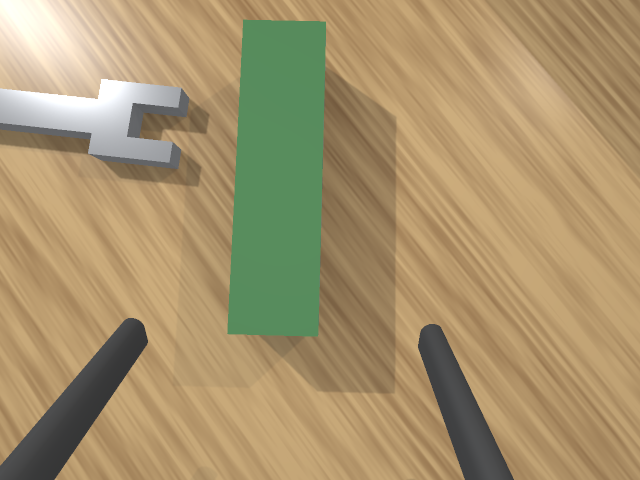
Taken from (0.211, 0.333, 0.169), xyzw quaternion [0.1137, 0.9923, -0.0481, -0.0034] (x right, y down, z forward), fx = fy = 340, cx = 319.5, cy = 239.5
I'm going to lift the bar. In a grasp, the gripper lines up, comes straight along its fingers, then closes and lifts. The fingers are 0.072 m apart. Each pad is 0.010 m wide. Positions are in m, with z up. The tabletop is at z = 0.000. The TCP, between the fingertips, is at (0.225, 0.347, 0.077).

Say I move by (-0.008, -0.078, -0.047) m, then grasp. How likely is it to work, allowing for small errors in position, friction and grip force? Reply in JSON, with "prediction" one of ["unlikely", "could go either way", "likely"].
{"prediction": "likely"}

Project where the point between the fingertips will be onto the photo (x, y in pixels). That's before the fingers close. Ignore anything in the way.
(274, 127)
